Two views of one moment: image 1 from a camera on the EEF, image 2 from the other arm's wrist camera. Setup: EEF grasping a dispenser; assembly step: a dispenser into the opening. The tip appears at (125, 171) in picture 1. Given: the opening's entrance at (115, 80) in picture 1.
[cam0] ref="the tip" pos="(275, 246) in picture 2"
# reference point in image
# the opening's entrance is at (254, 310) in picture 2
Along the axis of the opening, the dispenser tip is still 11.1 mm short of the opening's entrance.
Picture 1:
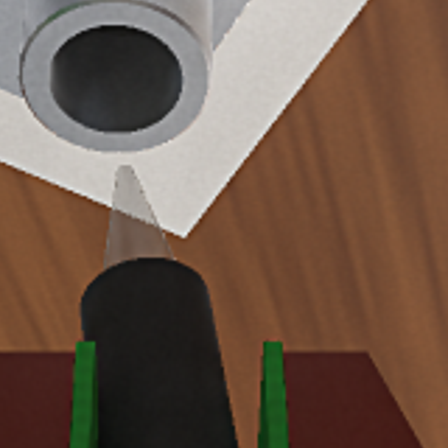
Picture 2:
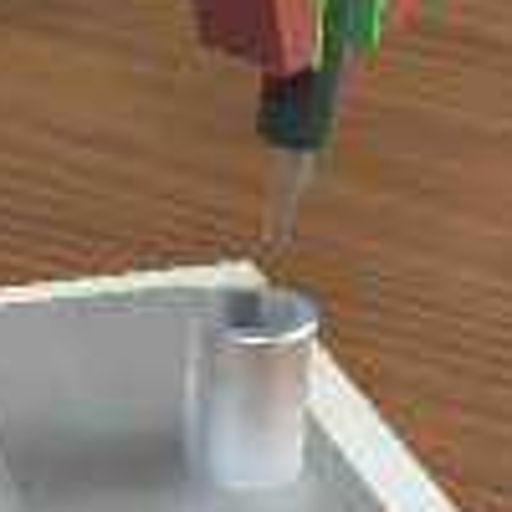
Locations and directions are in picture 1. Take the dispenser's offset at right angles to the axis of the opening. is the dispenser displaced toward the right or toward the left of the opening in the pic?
toward the right
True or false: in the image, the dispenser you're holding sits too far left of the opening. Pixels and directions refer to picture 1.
False
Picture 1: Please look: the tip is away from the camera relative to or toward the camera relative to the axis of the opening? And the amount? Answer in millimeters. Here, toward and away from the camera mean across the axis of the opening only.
away, 2.0 mm
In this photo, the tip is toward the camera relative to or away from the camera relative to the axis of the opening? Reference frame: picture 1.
away
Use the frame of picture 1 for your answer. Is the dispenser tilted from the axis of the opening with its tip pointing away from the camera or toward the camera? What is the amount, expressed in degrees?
0°
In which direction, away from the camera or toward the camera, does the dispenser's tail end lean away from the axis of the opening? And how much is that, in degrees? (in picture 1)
0°
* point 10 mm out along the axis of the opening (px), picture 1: (112, 145)
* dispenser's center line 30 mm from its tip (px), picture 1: (160, 412)
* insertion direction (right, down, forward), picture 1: [0.00, -0.70, 0.72]
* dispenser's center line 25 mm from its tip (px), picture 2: (299, 87)
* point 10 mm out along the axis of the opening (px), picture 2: (258, 251)
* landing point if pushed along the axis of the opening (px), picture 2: (269, 312)
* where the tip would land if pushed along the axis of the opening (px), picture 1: (127, 97)
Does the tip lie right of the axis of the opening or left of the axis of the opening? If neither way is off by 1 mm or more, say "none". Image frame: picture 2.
right
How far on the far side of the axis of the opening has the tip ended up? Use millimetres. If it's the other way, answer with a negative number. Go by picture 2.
-0.3
